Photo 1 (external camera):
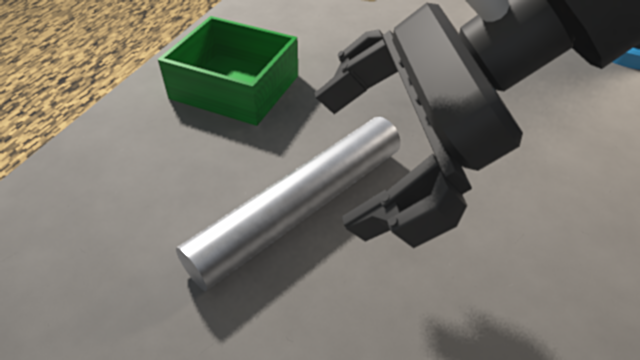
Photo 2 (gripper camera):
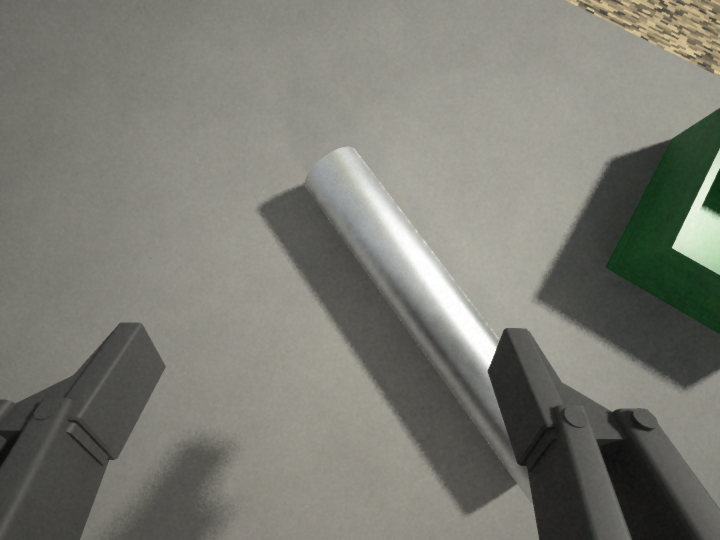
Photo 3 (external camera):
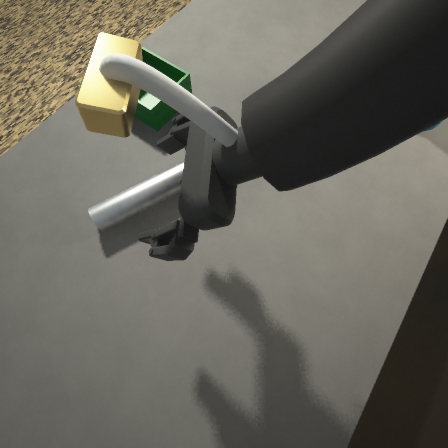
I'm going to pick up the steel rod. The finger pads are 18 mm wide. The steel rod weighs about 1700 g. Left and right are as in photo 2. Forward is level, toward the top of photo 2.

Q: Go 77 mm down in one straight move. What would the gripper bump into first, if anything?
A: The steel rod
